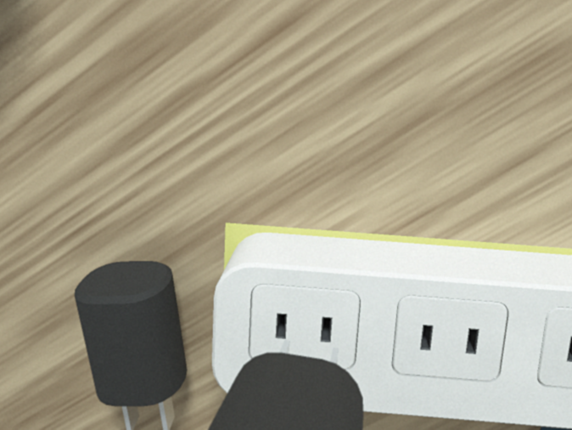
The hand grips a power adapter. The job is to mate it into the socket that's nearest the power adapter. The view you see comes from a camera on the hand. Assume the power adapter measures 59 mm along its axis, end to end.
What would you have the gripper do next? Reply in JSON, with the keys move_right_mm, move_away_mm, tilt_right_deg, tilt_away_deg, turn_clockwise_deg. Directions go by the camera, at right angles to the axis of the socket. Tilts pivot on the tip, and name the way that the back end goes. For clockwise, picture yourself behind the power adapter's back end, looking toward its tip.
{"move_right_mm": -2.6, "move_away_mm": -0.7, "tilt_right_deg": 6, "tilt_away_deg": 7, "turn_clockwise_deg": -1}
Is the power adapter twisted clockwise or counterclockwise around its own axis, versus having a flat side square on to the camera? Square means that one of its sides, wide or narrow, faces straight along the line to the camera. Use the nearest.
Counterclockwise
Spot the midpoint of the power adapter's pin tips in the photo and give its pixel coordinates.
[310, 355]
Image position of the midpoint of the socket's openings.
[303, 327]
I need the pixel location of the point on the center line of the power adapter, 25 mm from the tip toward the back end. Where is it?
[292, 418]
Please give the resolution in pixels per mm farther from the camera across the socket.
3.3
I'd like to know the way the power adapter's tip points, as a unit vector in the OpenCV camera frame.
[0.12, -0.03, 0.99]
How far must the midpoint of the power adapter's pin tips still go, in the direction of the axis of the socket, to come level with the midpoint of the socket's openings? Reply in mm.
10.4 mm
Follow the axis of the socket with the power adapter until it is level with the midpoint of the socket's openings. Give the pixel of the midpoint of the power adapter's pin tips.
[312, 331]
